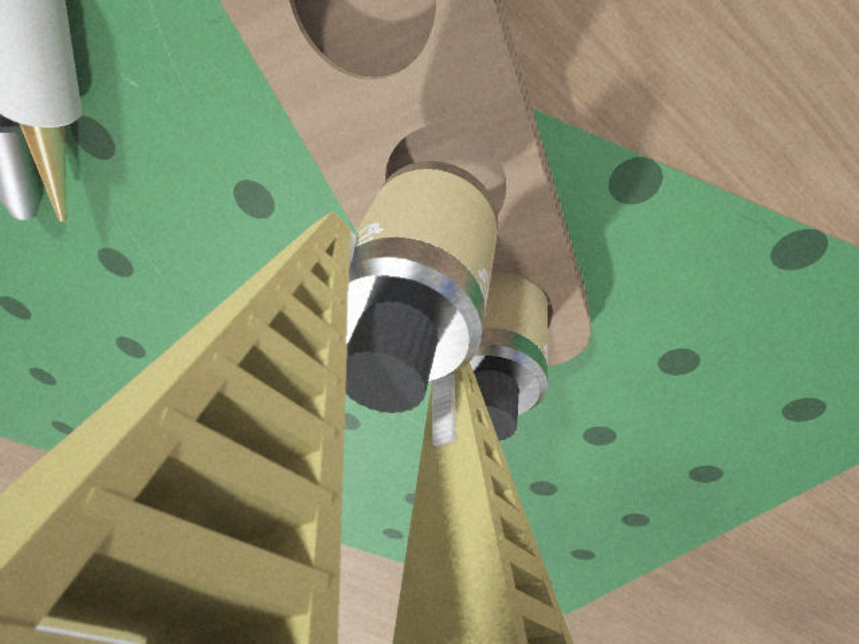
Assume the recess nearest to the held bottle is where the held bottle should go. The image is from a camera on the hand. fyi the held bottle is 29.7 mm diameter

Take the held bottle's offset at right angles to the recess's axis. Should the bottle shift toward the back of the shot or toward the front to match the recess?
Toward the back

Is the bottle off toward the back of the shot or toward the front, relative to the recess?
Toward the front

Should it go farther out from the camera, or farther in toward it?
Farther out from the camera, 0.8 mm.

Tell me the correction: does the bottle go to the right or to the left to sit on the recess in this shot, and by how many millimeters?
To the left, 0.7 millimeters
